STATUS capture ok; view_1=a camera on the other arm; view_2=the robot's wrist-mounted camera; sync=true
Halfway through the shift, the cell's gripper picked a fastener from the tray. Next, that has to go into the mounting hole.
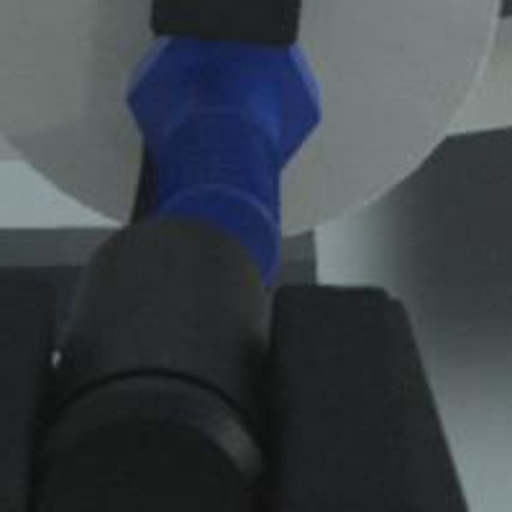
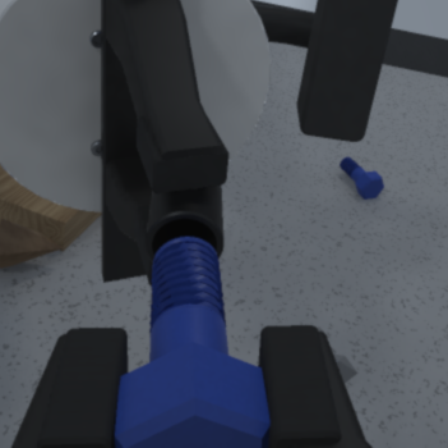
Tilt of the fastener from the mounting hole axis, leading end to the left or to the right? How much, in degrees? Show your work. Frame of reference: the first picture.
Leading end at x=213, y=250
30 mm back along its center line: x=224, y=102
If it were straight, that would be at x=222, y=116
The difference has a component of 0.6 px to the right
At about 9.04 px/mm, that's 0.6 / 9.04 = 0.1 mm
Its tail end leans asin(0.1 / 30) = 0° that way
Answer: 0 degrees
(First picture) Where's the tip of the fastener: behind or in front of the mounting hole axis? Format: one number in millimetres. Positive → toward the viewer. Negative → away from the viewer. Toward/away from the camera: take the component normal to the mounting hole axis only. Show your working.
The first picture: leading end at x=213, y=250, mounting hole at x=171, y=305
The second picture: leading end at x=185, y=262, mounting hole at x=184, y=245
Let g be the gap along the axis, d the offset away from the first picture's camera, and s the offset to the right in the first picture
s ≈ 3.0 mm
In the first picture it looks 4.6 mm out along the axis: 0.49 g - 0.87 d + 0.02 s = 4.6
In the second picture it looks 2.9 mm out along the axis: 0.62 g + 0.01 d - 0.78 s = 2.9
Solving: g = 8.5 mm, d = -0.5 mm
Answer: 0.5
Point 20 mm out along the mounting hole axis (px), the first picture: x=185, y=192
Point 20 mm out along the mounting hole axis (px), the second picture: x=180, y=325
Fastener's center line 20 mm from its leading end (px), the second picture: x=189, y=353
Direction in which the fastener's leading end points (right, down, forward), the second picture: [-0.12, -0.37, 0.92]
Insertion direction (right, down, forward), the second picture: [-0.07, -0.38, 0.92]
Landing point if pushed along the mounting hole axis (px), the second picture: x=187, y=232
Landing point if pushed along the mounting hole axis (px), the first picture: x=210, y=303
